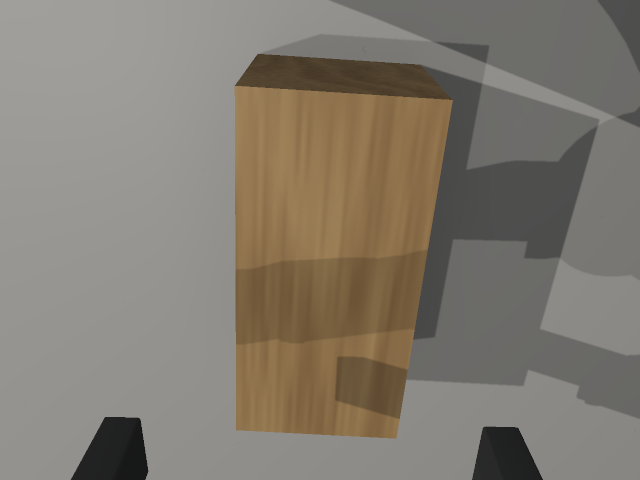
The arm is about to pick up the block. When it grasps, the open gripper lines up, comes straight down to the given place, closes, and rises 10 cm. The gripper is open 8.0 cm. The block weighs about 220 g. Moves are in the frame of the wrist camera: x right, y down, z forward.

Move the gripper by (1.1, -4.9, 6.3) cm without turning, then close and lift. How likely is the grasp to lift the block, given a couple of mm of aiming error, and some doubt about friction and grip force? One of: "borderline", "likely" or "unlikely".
likely
